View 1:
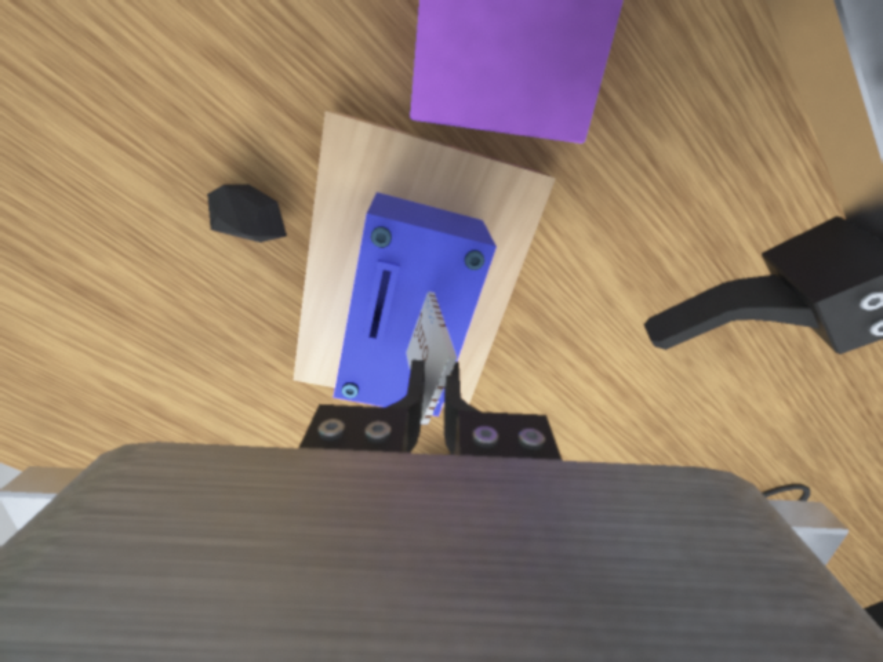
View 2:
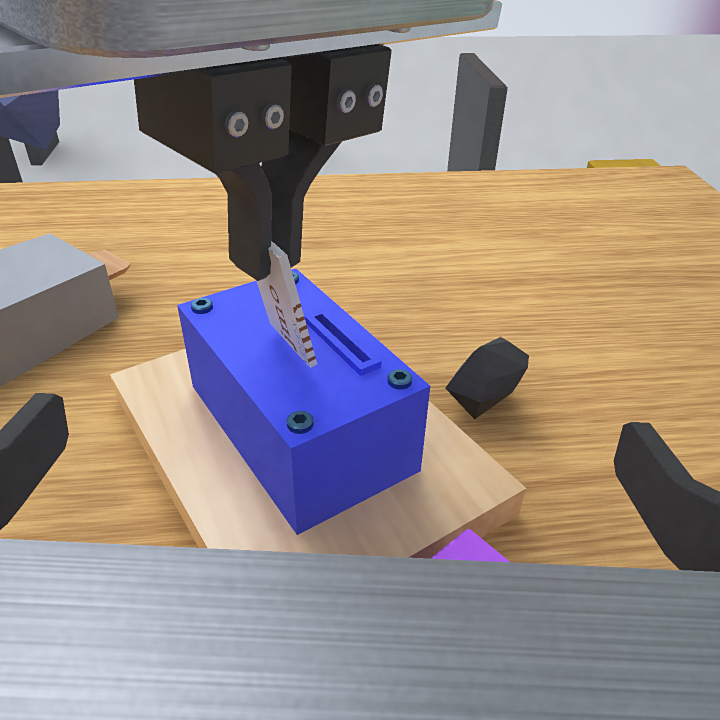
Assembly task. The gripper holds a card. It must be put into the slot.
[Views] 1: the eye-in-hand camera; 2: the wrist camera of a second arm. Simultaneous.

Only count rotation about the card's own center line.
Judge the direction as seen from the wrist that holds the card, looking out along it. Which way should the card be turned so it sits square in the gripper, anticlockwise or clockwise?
Anticlockwise
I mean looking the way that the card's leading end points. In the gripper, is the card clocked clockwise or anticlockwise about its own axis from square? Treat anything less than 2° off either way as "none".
Clockwise
